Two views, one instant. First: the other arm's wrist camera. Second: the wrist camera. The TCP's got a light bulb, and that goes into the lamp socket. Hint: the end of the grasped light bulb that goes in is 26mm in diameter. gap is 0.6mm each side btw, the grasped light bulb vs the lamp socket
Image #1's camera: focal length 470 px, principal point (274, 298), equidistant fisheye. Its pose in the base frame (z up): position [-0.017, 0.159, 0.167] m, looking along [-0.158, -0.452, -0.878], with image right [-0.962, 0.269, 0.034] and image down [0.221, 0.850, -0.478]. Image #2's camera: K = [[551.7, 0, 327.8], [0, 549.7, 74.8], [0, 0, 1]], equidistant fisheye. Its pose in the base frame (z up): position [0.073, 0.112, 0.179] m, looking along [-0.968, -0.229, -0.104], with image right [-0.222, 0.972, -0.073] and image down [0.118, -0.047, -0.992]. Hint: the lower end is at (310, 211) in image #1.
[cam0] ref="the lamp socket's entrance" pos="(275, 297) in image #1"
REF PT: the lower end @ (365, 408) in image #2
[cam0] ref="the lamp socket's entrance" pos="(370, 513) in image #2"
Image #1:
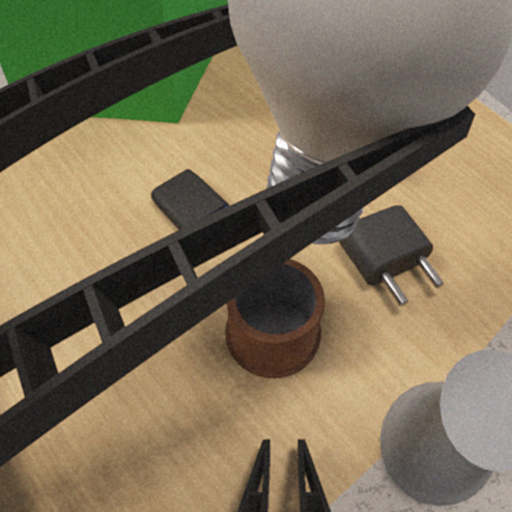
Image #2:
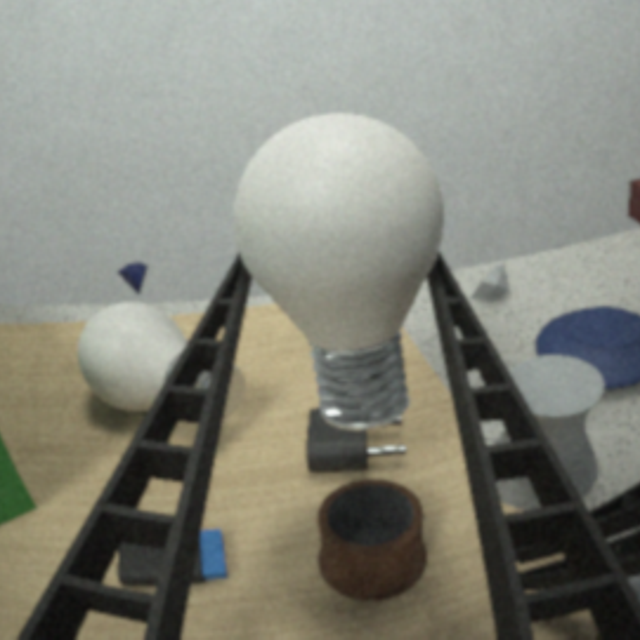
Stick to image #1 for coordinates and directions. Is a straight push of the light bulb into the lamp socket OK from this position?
Not yet. Swing the light bulb's top 6° left and 9° to the near side, pivoting on its lower end. Shift the light bulb 7.3 mm left and 4.6 mm to the near side. Then guide it straight in.
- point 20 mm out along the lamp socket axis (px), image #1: (278, 264)
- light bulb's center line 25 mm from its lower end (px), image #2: (354, 333)
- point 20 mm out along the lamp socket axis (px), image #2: (368, 475)
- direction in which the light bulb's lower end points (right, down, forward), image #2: [0.13, 0.99, -0.07]
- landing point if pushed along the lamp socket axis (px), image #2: (370, 494)
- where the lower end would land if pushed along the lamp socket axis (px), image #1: (298, 288)
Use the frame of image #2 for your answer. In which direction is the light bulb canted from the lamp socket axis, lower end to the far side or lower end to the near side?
near side
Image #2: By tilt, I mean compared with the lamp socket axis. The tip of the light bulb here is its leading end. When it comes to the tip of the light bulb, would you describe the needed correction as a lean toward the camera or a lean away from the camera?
Away
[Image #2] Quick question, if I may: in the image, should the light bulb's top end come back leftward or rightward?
It should come back 4° rightward.
